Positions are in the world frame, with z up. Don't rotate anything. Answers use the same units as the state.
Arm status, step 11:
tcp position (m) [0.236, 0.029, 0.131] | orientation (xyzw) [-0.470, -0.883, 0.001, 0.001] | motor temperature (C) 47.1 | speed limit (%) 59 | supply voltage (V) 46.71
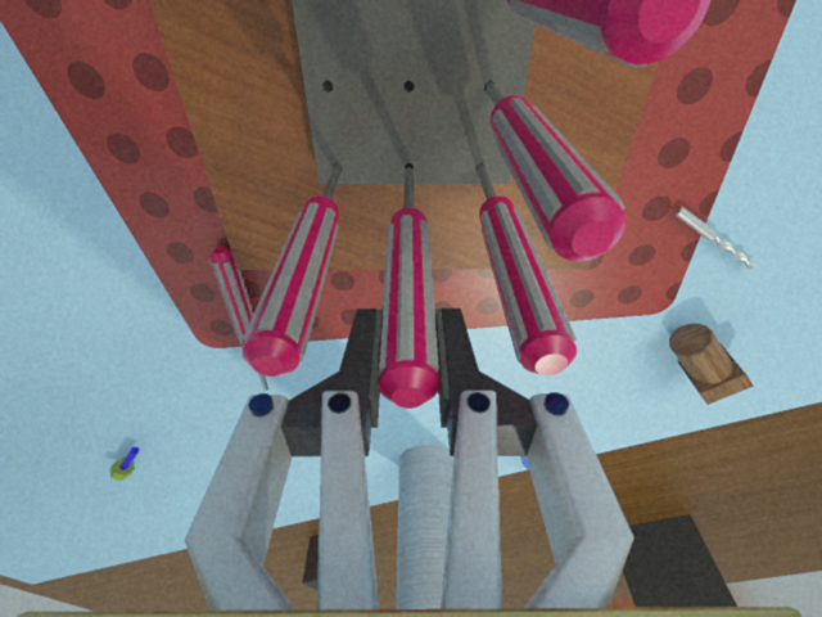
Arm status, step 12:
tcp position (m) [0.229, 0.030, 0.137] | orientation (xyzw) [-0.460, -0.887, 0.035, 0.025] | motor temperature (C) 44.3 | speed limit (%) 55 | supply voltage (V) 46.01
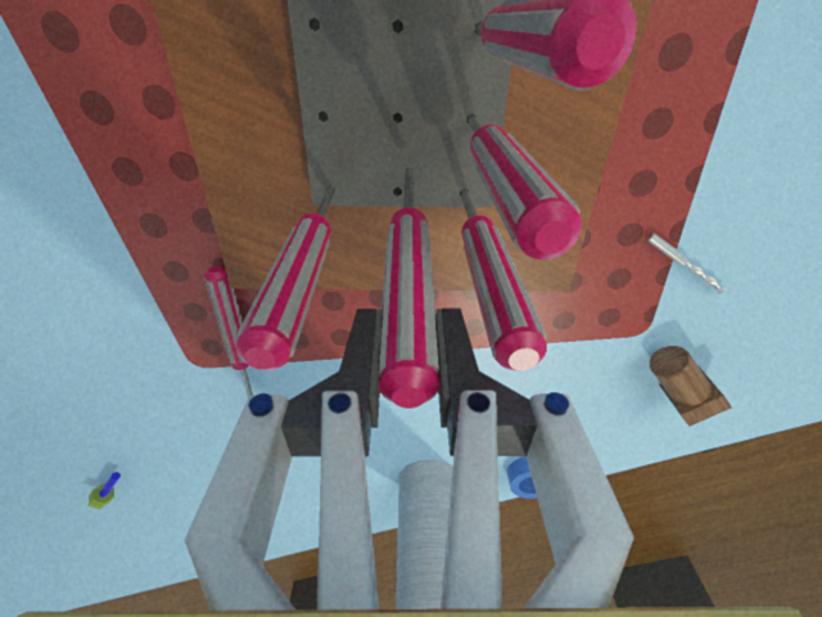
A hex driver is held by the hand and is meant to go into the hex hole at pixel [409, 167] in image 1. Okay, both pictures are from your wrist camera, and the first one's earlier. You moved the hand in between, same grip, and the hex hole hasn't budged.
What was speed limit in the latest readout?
55%
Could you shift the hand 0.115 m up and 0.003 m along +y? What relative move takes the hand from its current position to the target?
[0.000, 0.003, 0.115]
